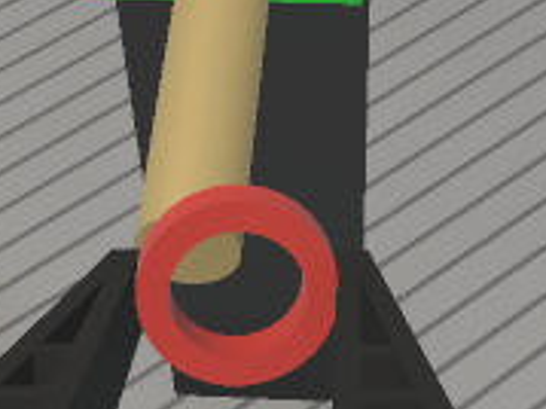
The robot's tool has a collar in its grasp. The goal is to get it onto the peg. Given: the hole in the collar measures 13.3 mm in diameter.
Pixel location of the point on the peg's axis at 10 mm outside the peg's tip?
[176, 327]
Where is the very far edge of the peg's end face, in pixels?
[183, 282]
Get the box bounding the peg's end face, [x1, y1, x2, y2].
[133, 215, 240, 283]
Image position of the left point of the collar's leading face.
[136, 266]
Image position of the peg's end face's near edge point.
[190, 216]
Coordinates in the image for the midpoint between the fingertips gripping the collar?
[240, 285]
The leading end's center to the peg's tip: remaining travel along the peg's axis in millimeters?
7 mm
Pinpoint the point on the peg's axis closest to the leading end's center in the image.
[179, 305]
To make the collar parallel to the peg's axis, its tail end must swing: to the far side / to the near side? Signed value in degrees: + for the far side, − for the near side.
28
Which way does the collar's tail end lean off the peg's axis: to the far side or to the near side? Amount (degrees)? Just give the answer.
28° to the near side
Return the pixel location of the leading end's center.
[235, 275]
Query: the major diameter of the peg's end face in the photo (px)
107
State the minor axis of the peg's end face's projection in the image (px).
66
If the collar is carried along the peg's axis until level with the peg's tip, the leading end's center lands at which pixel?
[242, 220]
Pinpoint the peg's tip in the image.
[187, 250]
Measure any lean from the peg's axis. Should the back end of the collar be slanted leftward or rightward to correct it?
It should be slanted leftward.
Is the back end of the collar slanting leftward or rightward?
It slants rightward.
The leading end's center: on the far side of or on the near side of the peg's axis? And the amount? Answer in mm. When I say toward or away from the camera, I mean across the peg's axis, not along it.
6 mm to the near side
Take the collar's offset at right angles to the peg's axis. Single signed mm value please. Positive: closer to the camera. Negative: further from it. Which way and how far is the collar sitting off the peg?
6
